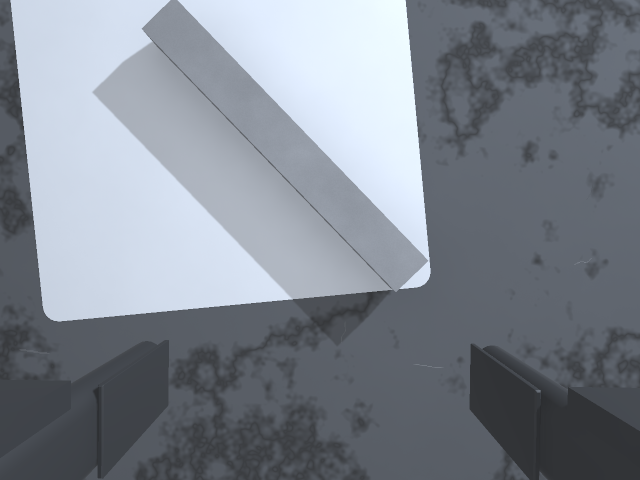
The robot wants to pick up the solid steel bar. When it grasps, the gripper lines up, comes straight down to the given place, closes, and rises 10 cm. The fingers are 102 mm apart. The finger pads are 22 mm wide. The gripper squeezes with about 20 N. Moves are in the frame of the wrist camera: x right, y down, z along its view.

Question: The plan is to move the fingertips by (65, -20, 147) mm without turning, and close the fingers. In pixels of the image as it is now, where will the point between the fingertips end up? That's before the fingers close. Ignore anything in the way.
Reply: (407, 275)

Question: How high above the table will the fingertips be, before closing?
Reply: 10 mm

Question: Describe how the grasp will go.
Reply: It slips out as the fingers close.
